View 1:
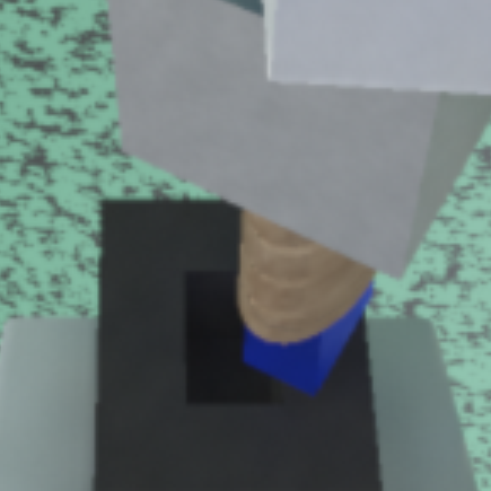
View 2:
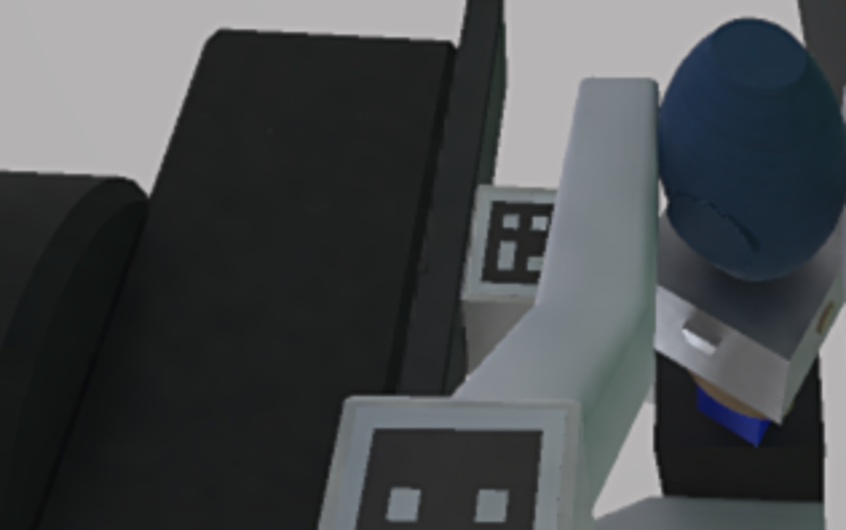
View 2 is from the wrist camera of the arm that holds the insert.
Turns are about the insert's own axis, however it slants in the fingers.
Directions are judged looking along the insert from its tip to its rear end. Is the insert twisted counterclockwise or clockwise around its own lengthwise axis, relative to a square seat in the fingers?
Counterclockwise
